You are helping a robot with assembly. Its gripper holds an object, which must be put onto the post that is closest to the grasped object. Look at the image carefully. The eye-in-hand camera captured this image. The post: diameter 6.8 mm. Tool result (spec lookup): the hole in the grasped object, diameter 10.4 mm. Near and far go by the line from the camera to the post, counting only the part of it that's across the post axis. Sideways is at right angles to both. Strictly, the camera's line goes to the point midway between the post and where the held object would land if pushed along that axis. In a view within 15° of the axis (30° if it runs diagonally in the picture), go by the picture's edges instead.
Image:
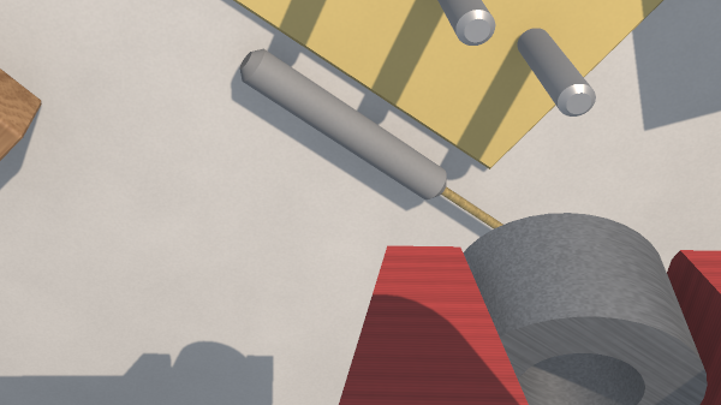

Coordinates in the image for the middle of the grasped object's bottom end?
[553, 282]
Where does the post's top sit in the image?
[477, 30]
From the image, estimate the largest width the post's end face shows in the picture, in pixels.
27 px
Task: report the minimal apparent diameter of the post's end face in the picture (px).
23 px
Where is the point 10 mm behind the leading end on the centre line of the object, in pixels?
[574, 372]
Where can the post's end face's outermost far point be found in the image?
[482, 40]
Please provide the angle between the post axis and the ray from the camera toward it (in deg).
27 degrees
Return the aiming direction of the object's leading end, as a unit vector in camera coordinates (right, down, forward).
[0.14, -0.59, 0.80]
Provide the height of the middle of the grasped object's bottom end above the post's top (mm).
62.7 mm
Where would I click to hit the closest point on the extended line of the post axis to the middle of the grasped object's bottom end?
[630, 284]
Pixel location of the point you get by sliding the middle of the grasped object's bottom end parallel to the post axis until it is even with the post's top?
[433, 30]
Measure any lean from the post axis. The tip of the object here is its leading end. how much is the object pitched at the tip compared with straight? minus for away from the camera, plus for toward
+4°
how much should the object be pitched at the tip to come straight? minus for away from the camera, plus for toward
-4°
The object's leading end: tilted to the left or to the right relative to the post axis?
Right
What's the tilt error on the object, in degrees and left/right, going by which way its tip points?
10° right
